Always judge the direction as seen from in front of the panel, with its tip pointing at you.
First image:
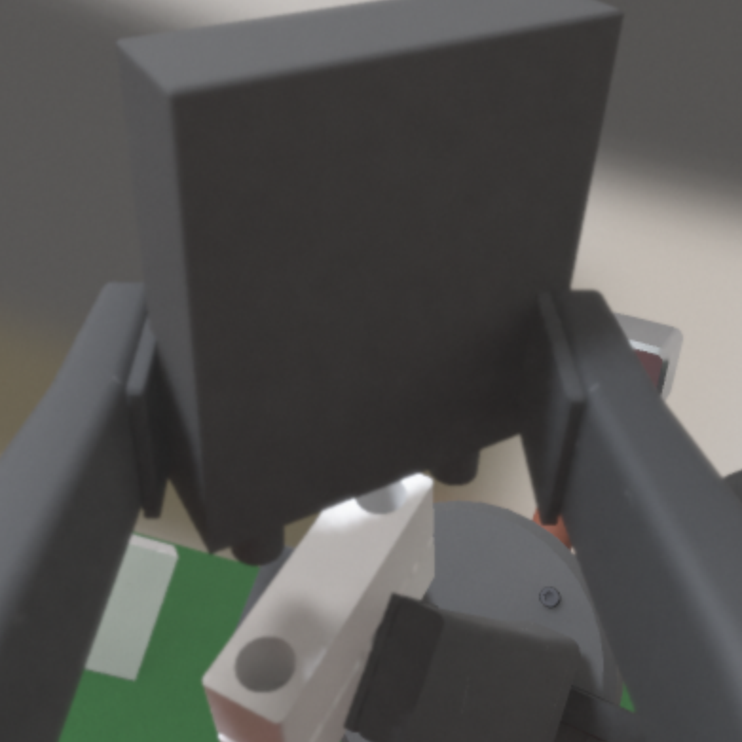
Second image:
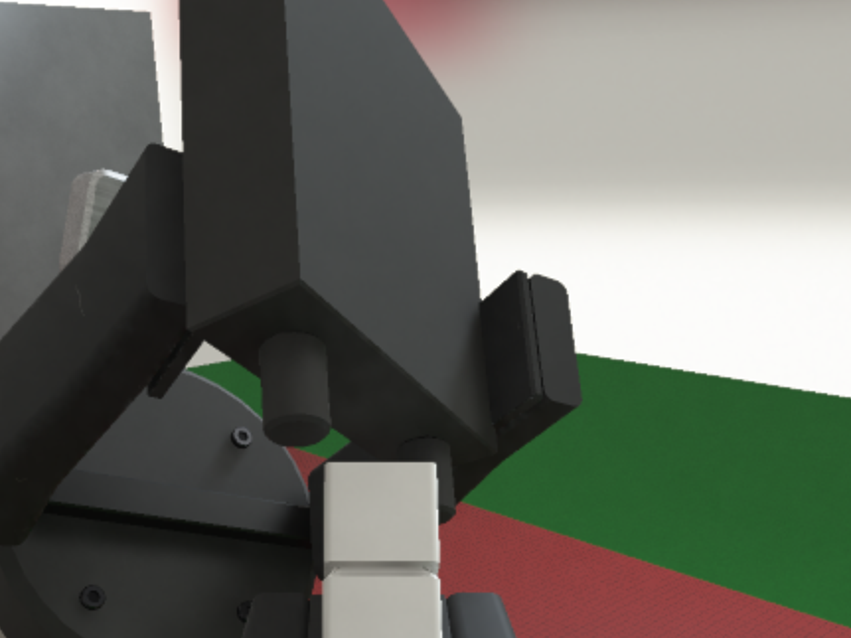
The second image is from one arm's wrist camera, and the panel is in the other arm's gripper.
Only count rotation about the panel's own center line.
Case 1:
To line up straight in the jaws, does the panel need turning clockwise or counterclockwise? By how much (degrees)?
28.6° counterclockwise
